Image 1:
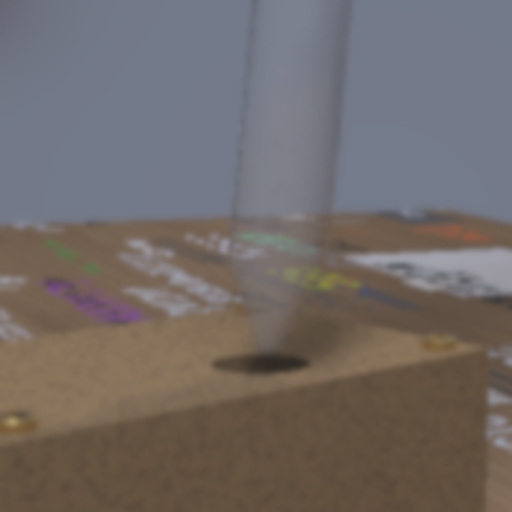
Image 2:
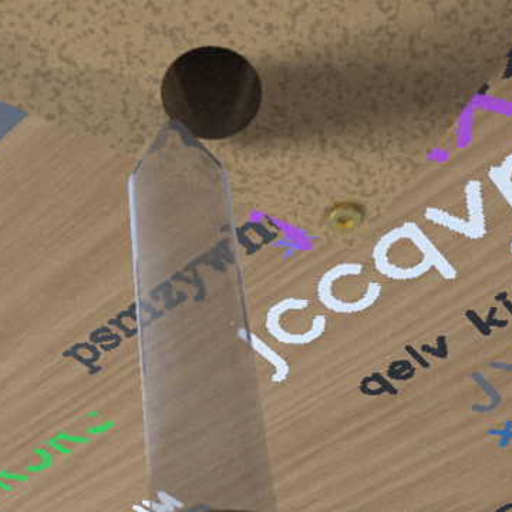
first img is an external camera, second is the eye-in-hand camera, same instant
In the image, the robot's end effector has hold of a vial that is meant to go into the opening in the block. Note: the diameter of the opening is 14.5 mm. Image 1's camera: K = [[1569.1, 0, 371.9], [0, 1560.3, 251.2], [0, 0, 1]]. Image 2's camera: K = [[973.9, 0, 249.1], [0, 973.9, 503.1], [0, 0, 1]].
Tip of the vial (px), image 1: [268, 350]
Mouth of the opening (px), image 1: [260, 364]
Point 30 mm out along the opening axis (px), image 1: [261, 157]
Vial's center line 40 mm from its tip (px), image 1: [296, 66]
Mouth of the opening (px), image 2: [211, 94]
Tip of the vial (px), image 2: [172, 129]
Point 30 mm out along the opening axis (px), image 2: [215, 230]
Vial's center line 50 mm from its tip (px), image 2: [202, 406]
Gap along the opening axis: 3.3 mm
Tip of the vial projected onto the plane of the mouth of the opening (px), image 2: [172, 116]
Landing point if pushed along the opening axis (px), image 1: [268, 373]

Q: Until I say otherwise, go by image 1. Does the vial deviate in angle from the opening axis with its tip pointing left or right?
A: Left

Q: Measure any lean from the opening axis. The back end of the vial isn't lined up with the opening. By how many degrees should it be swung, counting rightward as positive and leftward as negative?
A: -5°

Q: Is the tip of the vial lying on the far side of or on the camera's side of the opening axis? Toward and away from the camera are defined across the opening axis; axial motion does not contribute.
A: Camera's side

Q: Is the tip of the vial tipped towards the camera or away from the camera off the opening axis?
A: Towards

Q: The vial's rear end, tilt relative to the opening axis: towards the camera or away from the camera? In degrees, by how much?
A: Away, 2°

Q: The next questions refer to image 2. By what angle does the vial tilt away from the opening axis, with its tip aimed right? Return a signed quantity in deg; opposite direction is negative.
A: -4

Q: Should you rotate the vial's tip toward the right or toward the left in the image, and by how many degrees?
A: Toward the right, 4°

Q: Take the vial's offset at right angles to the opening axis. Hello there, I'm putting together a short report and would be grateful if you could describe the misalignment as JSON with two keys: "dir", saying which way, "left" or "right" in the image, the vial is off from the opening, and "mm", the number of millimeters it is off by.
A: {"dir": "left", "mm": 5.6}
